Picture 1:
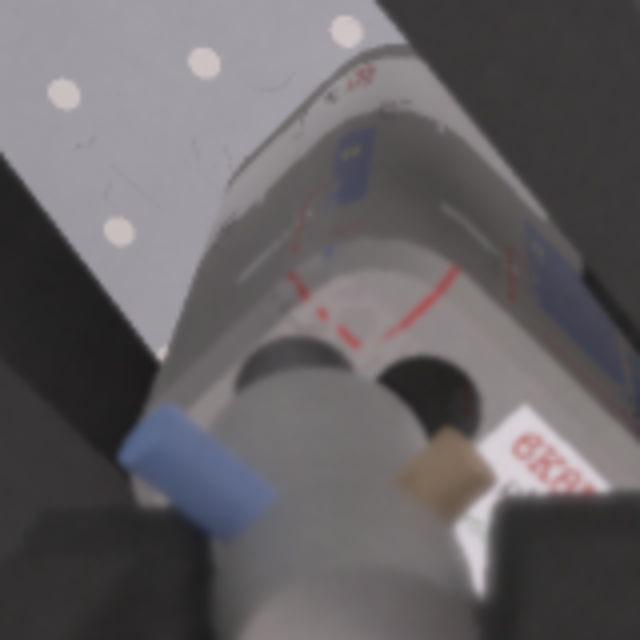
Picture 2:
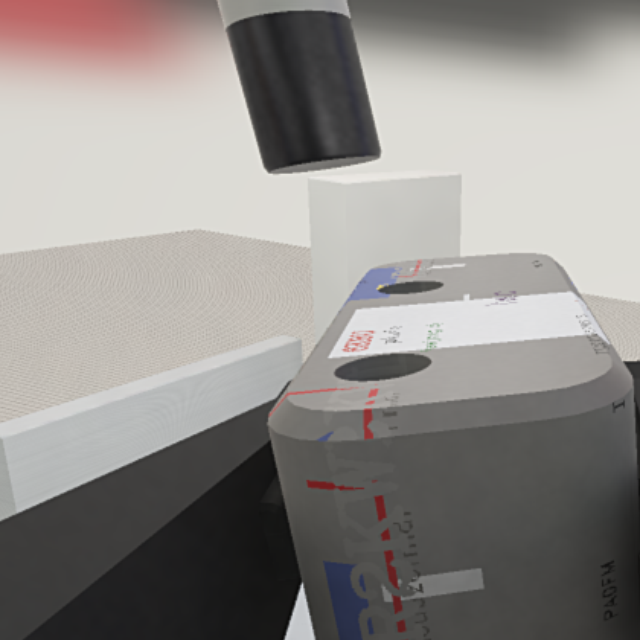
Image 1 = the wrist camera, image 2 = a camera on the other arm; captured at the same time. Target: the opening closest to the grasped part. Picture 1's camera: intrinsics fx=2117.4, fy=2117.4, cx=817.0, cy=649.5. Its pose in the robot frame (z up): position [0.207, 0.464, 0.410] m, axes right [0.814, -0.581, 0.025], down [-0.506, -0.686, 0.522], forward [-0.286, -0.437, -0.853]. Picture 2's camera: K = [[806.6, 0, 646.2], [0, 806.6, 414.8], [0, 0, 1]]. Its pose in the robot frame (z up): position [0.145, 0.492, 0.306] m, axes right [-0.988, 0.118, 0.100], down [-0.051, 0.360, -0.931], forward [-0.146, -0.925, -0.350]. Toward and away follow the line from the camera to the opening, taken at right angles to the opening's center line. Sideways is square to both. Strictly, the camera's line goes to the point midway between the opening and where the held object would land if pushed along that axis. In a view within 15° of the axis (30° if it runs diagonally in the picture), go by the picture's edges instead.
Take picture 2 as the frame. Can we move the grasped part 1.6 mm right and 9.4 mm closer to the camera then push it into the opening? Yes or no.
No. That move goes the wrong way. Tilt the grasped part's rear end 5 degrees right and 7 degrees closer to the camera, pivoting on its tip. Shift the grasped part 1.6 mm right and 9.4 mm farther from the camera. Then push it straight in.
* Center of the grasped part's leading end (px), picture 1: (297, 391)
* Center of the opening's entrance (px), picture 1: (424, 409)
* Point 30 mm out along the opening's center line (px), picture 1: (415, 618)
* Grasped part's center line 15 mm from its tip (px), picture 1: (321, 499)
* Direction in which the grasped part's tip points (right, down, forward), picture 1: [-0.29, -0.46, 0.84]
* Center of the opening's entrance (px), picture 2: (383, 366)
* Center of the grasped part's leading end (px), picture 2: (325, 165)
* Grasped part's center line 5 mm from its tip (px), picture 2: (303, 78)
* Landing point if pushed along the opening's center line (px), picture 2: (367, 406)
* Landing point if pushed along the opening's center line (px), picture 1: (314, 303)

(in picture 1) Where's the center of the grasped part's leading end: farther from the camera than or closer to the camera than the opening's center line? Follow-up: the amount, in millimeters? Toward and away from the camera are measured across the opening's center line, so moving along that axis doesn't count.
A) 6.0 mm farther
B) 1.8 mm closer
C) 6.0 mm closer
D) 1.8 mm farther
C

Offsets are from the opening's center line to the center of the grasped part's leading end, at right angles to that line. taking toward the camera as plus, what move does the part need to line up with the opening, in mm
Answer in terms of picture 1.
-6.0 mm

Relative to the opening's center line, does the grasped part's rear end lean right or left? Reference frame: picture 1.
Right

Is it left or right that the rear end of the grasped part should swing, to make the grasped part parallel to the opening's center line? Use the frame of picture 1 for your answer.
Left
